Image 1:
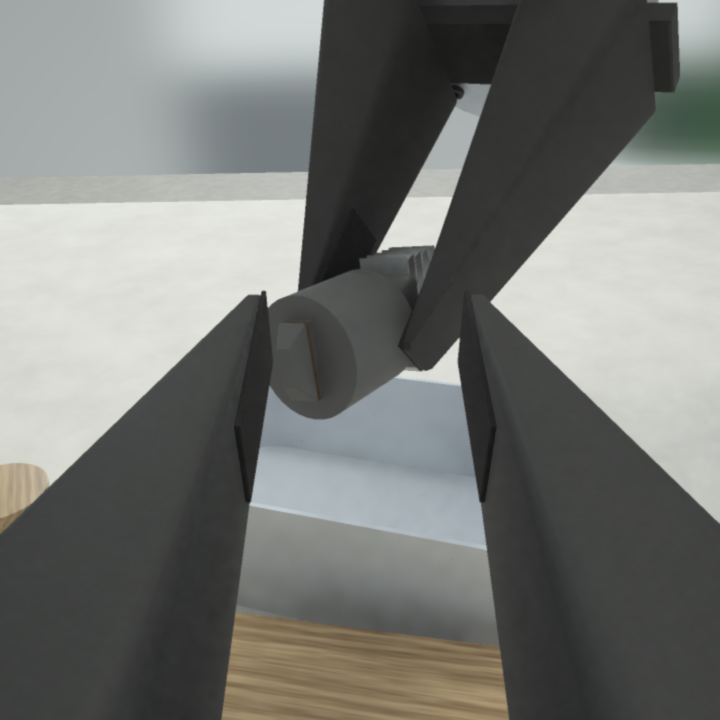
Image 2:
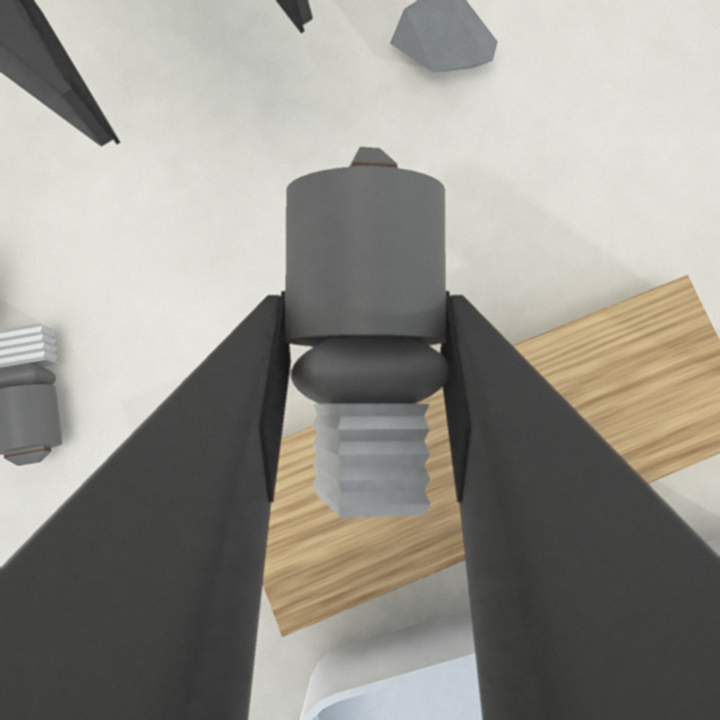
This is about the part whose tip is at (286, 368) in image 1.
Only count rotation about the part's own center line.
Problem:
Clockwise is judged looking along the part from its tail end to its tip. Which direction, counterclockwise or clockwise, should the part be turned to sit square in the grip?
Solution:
Counterclockwise
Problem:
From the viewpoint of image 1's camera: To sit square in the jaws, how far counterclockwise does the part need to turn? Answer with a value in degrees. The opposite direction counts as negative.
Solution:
-11
